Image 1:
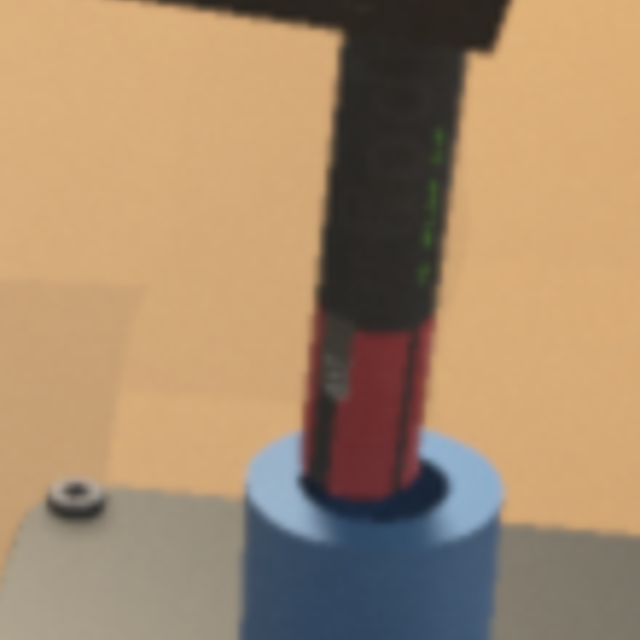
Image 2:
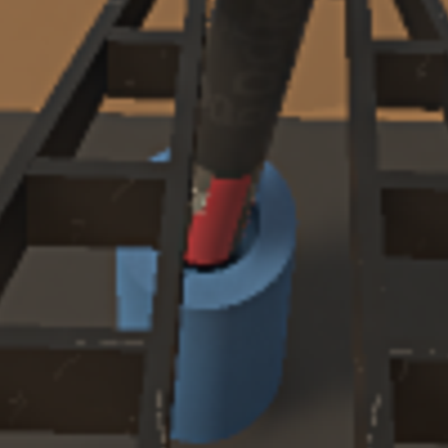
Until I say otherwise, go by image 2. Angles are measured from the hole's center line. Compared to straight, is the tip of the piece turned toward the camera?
Yes
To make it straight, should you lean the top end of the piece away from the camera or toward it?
toward
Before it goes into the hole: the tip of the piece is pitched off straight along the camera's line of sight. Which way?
Toward the lens
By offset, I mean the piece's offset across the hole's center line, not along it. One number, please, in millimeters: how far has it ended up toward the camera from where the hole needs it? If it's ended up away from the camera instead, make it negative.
+2 mm
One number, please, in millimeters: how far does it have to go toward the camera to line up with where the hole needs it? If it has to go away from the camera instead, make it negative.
-2 mm
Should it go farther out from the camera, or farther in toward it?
Farther out from the camera, 2 mm.
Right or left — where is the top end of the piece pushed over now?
It is pushed over to the right.
